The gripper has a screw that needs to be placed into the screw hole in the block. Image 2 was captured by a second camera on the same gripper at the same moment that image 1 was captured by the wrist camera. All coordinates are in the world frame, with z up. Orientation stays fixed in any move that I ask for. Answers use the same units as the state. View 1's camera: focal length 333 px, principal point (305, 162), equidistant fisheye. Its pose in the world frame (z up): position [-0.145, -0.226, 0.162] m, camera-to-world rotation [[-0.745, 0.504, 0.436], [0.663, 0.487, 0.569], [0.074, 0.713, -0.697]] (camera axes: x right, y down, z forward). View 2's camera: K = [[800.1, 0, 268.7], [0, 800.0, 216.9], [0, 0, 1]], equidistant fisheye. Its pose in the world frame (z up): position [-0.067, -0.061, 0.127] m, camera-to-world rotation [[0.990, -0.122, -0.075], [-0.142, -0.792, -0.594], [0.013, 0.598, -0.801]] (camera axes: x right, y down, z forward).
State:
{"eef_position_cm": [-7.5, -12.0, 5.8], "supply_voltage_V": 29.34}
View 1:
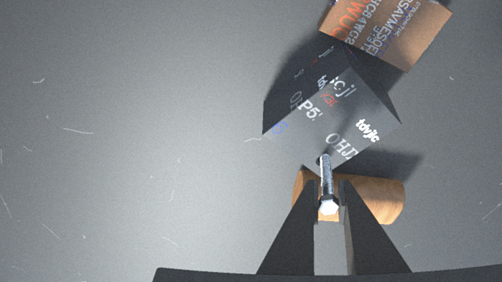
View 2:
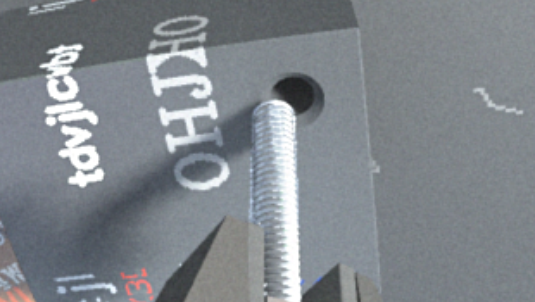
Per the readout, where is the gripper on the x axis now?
-7.5
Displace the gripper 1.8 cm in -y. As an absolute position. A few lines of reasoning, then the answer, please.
Now at [-7.5, -12.0, 5.8]
Move by [0.0, -1.8, 0.0]
x: -7.5 + 0.0 = -7.5
y: -12.0 - 1.8 = -13.8
z: 5.8 + 0.0 = 5.8
Answer: [-7.5, -13.8, 5.8]
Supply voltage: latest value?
29.34 V
